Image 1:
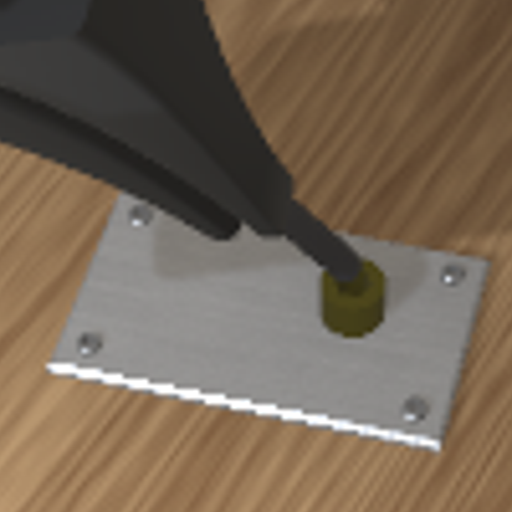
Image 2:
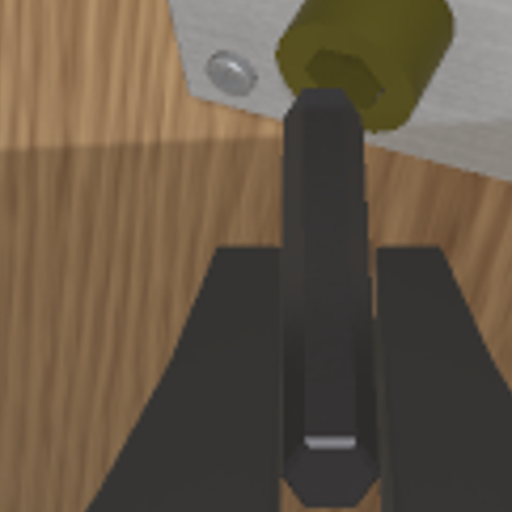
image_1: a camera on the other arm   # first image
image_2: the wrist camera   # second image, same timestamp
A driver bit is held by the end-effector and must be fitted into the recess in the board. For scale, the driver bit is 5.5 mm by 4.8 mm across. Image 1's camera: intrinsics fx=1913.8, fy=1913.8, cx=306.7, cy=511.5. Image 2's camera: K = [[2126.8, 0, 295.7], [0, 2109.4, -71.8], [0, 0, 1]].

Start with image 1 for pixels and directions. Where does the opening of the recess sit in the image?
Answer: [352, 282]
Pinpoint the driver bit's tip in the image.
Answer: [349, 268]
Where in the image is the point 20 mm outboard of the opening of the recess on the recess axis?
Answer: [353, 199]
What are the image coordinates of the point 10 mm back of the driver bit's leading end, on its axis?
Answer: [318, 241]
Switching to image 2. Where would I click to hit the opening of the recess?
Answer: [344, 79]
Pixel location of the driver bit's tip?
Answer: [322, 116]
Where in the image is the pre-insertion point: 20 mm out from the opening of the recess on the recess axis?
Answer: [217, 291]
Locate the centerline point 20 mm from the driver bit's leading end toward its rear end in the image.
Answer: [326, 282]
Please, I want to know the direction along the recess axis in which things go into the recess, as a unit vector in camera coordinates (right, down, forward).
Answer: [0.42, -0.65, 0.63]
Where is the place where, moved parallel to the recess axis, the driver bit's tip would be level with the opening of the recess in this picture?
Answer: [348, 73]
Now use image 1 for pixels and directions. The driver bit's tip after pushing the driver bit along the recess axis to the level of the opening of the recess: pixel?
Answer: [349, 285]
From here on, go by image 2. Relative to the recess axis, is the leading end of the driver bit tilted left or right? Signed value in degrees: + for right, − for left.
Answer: -16
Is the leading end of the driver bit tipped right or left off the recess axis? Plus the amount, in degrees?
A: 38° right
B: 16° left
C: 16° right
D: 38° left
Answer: B
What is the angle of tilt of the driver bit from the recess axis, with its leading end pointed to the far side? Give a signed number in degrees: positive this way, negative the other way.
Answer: 28
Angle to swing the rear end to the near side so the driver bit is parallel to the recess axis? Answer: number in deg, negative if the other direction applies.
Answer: -28
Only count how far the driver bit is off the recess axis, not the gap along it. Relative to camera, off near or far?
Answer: Near
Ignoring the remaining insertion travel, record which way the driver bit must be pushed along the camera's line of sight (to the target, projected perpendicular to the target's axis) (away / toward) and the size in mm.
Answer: Away, 1 mm
